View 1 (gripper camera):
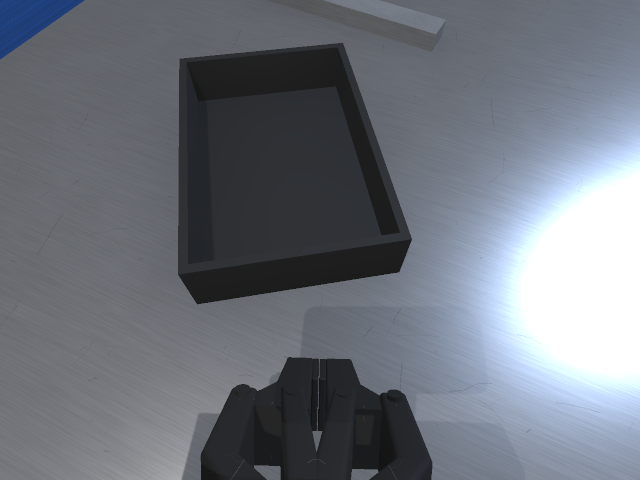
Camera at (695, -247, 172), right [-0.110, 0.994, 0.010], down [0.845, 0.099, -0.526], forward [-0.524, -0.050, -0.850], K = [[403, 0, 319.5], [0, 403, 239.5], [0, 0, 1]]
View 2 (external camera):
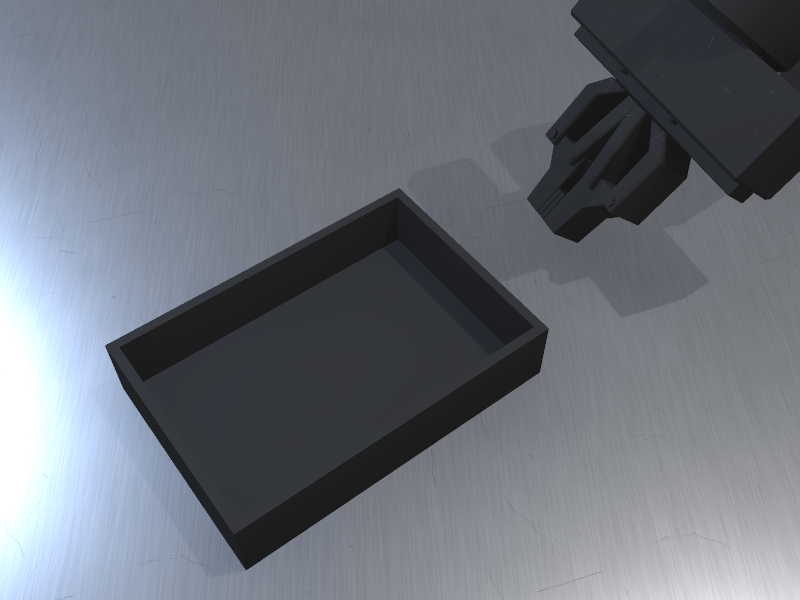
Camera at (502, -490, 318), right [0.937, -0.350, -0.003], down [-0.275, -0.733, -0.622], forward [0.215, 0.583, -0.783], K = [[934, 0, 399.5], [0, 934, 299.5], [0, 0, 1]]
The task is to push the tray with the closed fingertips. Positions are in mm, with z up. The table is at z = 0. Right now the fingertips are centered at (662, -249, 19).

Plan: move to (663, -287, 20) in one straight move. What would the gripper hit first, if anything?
Nothing

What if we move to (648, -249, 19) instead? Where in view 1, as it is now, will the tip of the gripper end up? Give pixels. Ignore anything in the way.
(322, 345)

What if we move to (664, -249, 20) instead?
(318, 390)
